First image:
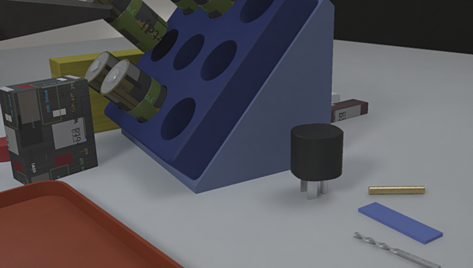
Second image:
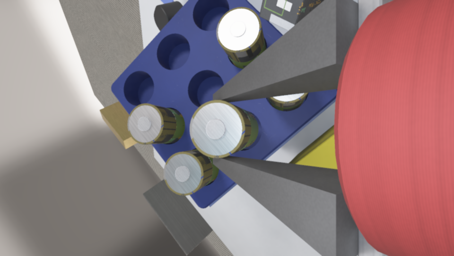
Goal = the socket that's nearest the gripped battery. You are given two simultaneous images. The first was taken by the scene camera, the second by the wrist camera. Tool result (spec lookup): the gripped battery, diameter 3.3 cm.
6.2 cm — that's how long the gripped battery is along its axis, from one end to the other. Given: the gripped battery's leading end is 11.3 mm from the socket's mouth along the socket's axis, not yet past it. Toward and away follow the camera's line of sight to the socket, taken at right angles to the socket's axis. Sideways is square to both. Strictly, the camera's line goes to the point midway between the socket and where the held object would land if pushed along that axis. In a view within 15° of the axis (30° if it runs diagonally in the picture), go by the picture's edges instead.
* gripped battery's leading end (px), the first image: [154, 37]
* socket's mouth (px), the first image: [164, 45]
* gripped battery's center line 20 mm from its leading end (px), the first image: [137, 22]
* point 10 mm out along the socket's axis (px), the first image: [155, 38]
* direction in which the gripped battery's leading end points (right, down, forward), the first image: [0.65, 0.54, 0.54]
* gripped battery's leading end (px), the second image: [238, 129]
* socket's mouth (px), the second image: [241, 130]
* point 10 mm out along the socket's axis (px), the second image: [239, 130]
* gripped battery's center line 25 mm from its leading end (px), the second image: [231, 129]
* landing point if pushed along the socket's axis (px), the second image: [241, 129]
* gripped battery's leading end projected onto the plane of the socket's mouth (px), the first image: [164, 45]

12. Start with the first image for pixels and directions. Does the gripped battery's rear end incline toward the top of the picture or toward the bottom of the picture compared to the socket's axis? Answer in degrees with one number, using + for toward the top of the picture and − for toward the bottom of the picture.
1

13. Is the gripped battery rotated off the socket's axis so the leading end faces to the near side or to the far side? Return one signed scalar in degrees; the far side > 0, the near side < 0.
-1
